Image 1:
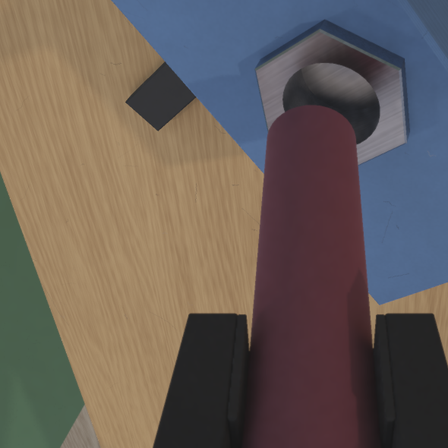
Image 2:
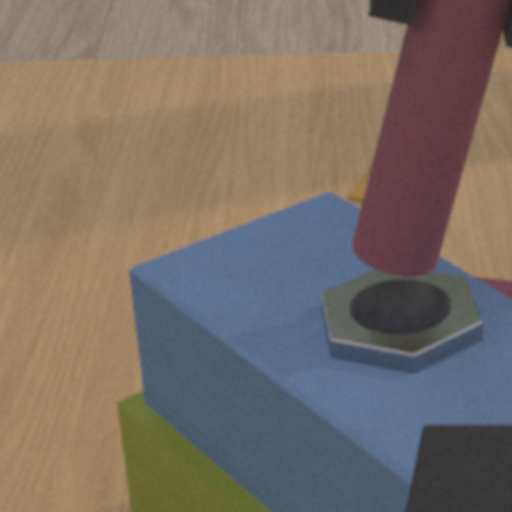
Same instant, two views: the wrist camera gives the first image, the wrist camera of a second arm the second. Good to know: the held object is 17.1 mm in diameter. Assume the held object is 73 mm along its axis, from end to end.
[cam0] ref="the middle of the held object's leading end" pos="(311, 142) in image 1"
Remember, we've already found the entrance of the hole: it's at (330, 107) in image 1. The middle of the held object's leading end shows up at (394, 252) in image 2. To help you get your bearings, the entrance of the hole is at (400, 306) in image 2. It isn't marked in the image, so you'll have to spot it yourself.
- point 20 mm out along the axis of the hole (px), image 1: (306, 165)
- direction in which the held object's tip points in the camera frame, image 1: [0.00, -0.62, 0.79]
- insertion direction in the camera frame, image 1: [0.25, -0.60, 0.76]
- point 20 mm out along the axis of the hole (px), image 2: (398, 218)
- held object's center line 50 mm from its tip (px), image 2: (456, 21)
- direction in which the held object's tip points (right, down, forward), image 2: [-0.28, 0.87, 0.40]
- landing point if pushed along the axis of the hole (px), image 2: (396, 306)
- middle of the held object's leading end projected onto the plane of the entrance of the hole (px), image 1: (326, 107)
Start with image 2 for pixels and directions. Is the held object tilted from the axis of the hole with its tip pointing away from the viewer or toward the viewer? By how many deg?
0°
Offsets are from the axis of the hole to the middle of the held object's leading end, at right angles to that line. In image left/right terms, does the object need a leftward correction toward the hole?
No
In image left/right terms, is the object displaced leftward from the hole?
Yes
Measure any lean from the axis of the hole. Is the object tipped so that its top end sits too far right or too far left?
right
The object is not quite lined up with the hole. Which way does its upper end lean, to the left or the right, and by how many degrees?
To the right, 14°
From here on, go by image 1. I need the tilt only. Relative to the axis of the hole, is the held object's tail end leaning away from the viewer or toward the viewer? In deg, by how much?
toward, 5°
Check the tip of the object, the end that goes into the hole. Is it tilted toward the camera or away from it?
Away from it
